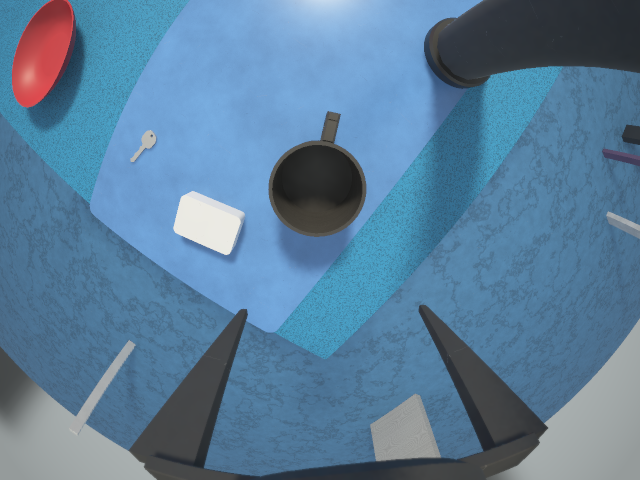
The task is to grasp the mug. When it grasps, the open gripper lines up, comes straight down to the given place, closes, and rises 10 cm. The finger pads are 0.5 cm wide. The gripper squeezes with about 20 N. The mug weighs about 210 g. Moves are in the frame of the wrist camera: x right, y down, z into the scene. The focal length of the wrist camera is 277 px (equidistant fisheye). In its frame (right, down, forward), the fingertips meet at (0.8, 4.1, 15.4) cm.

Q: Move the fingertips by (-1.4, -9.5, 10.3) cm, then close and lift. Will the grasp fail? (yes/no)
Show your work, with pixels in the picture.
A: Open fingertips: (261, 183) and (367, 182)
Their height above the table: 5.5 cm
Way in: clear.
The fingers overlap it by 2.1 cm from their tips.
Width at the pads: 8.5 cm
Once gripped, the pads press on it head-on.
Weight: about 210 g
Center of mass: (318, 176), 1.0 cm horizontally from the middle of where it's gripped
The pads can hold that.
Answer: no

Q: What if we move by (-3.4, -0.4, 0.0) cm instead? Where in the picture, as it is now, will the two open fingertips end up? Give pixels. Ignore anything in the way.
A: (194, 302) and (364, 303)

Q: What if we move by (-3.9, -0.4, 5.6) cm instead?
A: (218, 286) and (345, 287)
